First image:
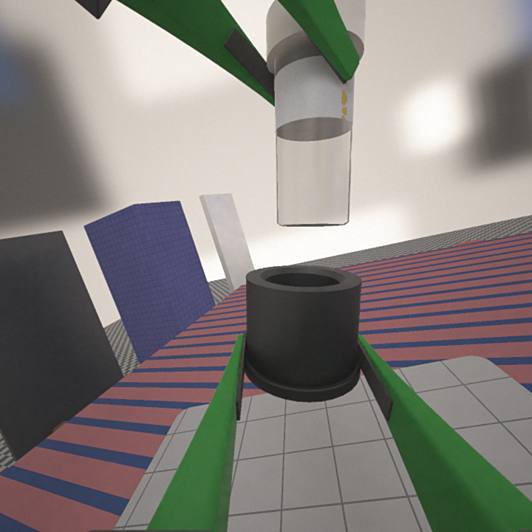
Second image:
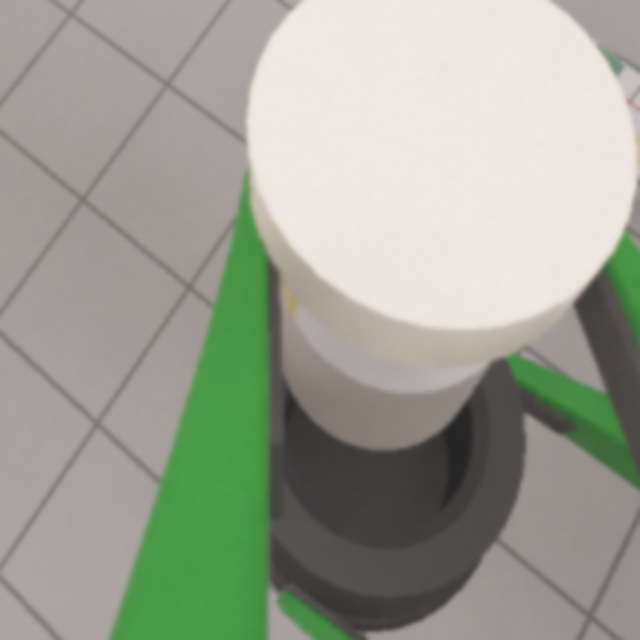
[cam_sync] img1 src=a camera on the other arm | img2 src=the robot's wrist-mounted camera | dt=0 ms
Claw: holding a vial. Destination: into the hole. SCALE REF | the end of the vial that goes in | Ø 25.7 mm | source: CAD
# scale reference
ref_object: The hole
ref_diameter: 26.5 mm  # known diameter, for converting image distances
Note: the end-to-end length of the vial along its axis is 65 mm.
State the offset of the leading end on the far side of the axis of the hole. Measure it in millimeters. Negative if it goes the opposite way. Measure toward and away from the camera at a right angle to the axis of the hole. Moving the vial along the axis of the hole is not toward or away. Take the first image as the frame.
+5

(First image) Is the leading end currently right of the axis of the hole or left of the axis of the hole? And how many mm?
3 mm right

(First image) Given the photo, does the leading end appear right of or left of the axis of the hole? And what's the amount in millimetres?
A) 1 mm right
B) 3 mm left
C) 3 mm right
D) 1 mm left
C

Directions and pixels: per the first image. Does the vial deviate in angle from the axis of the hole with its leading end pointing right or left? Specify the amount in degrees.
1° right

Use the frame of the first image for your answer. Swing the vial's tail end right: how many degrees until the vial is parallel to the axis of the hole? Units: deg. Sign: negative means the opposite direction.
+1
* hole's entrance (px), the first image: (301, 275)
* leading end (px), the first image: (312, 225)
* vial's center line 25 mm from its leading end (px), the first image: (312, 152)
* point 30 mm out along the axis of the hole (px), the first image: (304, 189)
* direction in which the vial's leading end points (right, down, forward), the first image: [0.02, 0.98, 0.18]
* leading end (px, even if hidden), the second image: (376, 335)
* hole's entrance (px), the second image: (379, 415)
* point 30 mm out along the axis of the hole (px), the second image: (400, 354)
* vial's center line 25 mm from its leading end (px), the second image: (394, 275)
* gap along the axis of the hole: 18 mm
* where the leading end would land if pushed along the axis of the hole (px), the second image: (366, 372)
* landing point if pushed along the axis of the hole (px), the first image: (310, 273)
